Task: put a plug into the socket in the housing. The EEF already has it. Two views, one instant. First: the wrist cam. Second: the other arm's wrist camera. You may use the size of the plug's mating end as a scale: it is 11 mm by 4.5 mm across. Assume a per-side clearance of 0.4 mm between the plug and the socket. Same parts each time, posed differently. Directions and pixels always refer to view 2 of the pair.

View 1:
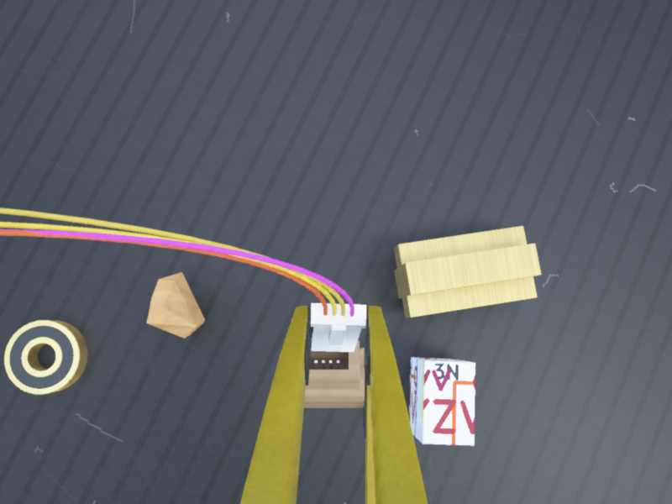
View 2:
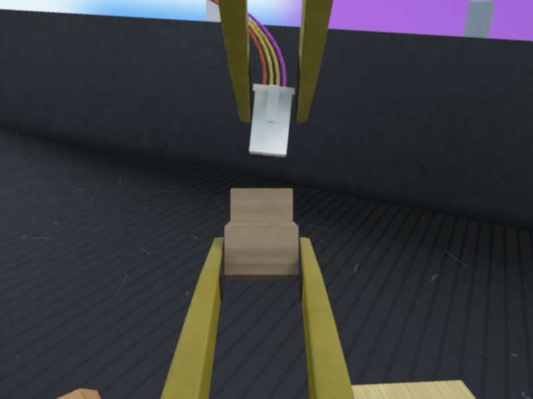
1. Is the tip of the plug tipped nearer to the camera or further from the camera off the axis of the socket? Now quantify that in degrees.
Further, 0.1 degrees
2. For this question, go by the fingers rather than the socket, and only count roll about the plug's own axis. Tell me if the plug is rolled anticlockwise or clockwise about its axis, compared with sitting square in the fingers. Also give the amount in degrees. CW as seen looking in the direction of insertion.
0.0 degrees
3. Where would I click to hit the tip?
(267, 154)

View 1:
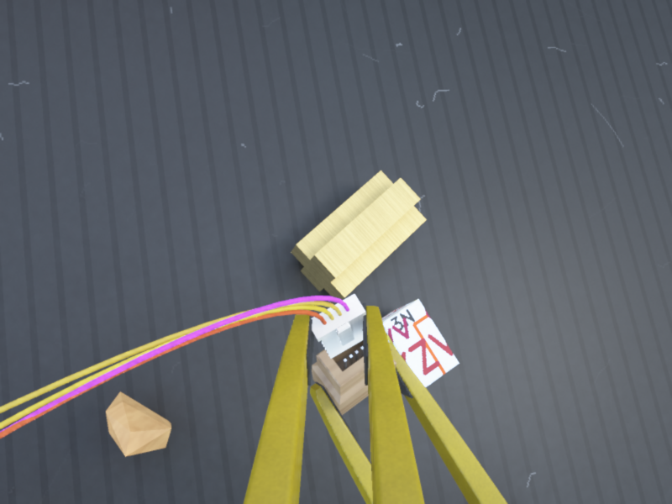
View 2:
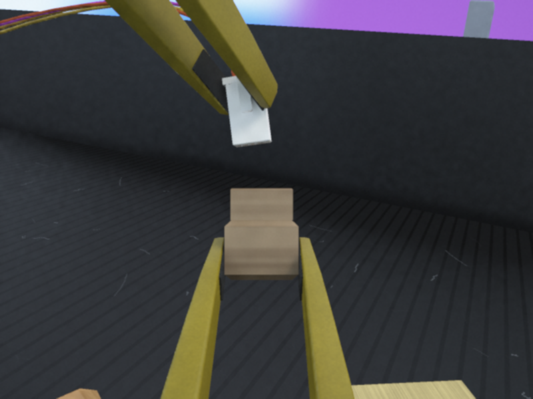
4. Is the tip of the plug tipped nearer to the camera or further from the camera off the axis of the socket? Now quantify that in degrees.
Further, 0.2 degrees
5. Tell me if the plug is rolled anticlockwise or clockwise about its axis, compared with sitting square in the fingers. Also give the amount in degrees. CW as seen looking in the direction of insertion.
Anticlockwise, 29.4 degrees
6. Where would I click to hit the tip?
(252, 144)
